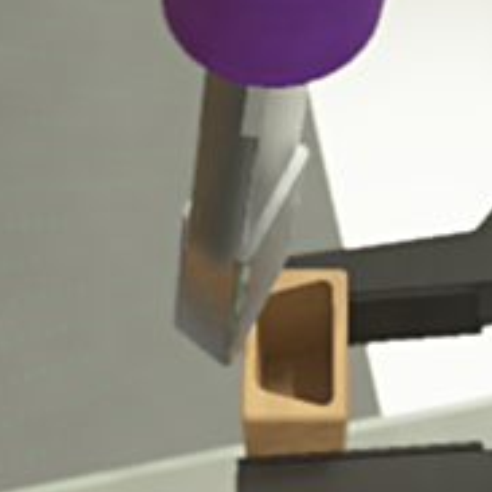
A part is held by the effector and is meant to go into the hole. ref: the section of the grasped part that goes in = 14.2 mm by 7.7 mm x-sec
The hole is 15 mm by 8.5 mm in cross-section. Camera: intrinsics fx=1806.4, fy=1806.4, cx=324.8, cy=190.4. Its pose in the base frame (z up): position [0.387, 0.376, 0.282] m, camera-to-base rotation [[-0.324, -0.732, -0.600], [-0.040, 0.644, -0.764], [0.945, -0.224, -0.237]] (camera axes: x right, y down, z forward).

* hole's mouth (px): (294, 341)
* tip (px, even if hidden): (224, 301)
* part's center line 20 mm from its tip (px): (241, 192)
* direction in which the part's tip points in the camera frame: [-0.13, 0.55, 0.82]
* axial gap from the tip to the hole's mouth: 11.8 mm
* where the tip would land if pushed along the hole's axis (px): (230, 350)
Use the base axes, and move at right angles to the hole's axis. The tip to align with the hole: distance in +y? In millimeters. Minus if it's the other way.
-1.3
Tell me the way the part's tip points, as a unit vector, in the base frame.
[-0.86, -0.27, -0.44]
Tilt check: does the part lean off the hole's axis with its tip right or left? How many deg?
7° left
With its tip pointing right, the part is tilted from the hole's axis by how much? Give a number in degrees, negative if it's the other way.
-7
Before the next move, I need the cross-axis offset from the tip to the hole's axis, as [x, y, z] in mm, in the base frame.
[-1.9, -1.3, 6.6]
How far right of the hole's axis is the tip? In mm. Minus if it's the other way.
-6.9
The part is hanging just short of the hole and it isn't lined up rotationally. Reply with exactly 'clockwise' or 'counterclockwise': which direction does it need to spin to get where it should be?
counterclockwise
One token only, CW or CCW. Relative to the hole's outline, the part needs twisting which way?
CCW
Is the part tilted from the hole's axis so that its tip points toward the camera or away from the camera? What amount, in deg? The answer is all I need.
3° toward
